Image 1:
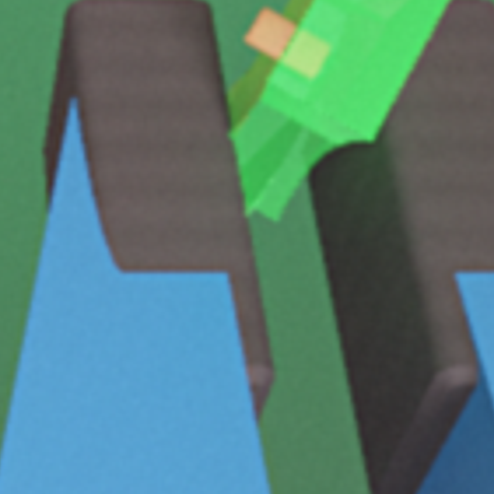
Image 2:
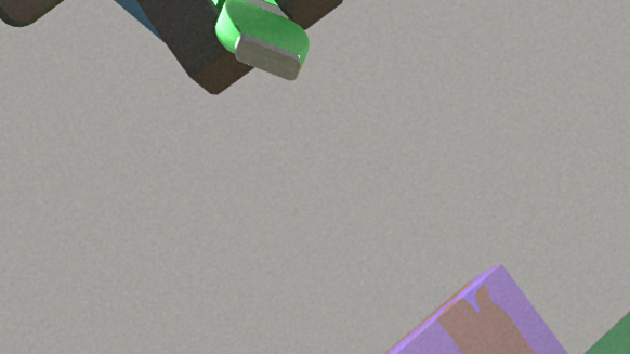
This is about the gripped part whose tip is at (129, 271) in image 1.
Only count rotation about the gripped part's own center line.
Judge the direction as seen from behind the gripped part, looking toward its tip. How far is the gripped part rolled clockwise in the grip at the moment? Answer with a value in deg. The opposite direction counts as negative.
32

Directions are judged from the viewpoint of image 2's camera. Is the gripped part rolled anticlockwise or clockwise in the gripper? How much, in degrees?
anticlockwise, 32°

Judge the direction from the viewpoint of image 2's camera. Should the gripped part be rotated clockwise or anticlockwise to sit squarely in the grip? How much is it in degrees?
clockwise, 32°

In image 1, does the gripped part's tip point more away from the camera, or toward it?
away
